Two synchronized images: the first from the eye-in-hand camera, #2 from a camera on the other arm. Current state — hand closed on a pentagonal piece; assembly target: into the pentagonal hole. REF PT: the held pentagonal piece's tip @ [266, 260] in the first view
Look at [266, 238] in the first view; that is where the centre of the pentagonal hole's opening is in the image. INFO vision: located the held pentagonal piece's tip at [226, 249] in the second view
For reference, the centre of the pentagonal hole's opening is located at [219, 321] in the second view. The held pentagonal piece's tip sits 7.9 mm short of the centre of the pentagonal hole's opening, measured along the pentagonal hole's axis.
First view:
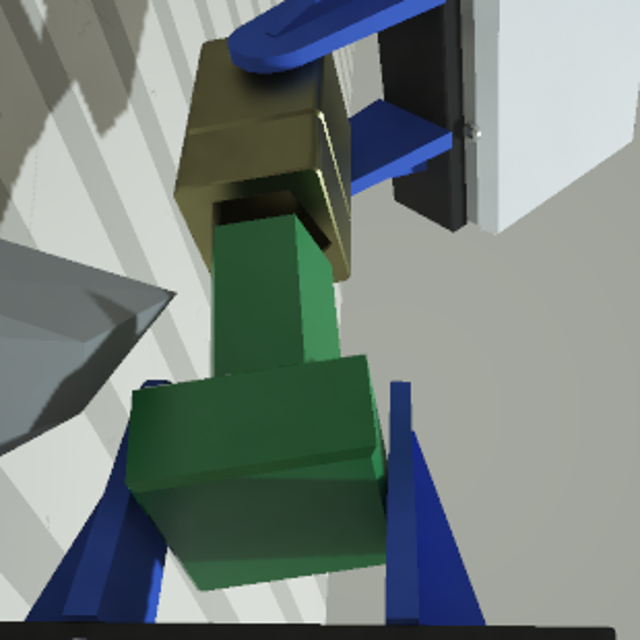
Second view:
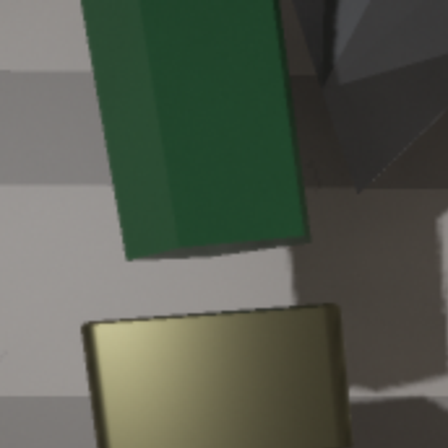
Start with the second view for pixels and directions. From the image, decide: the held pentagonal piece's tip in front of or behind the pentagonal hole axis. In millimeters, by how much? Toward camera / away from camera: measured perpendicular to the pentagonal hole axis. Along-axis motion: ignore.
1.2 mm in front

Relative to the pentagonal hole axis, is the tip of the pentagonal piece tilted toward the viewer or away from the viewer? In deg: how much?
4.3° away

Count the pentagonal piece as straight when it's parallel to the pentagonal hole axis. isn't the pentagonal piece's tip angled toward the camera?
no

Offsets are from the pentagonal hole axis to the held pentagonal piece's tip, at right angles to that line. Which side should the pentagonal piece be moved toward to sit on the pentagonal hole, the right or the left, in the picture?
left

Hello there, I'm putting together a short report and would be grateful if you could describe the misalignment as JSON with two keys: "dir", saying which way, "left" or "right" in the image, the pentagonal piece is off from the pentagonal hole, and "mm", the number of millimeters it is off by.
{"dir": "right", "mm": 1.7}

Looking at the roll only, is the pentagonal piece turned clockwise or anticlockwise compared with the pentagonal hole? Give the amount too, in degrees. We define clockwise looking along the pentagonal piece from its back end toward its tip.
4.0° clockwise

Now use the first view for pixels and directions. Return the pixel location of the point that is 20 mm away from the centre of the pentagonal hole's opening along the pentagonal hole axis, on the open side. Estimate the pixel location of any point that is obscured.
[259, 317]

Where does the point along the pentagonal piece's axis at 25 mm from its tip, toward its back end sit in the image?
[271, 369]

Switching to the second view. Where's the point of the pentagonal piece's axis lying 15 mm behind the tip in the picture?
[205, 109]

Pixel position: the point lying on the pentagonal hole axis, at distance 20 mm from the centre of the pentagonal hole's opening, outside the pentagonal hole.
[199, 142]

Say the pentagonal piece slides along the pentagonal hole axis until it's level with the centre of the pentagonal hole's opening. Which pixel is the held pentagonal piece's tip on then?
[234, 319]

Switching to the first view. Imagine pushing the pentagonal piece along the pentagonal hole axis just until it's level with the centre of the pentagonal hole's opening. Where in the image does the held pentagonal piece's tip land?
[269, 230]
